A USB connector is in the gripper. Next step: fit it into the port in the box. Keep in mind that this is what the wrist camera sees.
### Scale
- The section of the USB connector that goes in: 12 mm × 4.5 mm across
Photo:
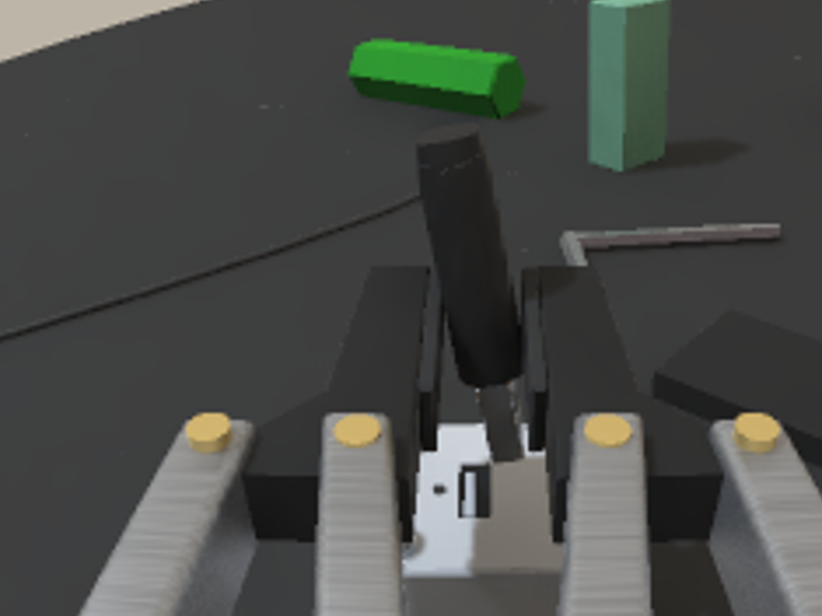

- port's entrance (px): (474, 489)
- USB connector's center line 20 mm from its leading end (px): (482, 309)
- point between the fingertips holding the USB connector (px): (482, 296)
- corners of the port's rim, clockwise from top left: (459, 463), (491, 462), (491, 517), (457, 518)
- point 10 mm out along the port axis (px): (471, 435)
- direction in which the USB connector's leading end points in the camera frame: [0.18, 0.92, 0.36]
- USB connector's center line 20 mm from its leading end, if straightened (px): (504, 317)
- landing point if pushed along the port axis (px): (509, 491)
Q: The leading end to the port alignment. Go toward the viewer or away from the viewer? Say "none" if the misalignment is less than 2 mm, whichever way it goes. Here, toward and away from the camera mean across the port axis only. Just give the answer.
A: none
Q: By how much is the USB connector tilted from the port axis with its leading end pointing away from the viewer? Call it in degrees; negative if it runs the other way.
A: -9
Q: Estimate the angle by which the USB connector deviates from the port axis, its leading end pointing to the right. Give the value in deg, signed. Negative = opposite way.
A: +8
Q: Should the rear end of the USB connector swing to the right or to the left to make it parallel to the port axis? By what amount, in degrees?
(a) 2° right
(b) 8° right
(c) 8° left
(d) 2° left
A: b
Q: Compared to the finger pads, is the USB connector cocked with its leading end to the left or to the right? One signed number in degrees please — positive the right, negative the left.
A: +10
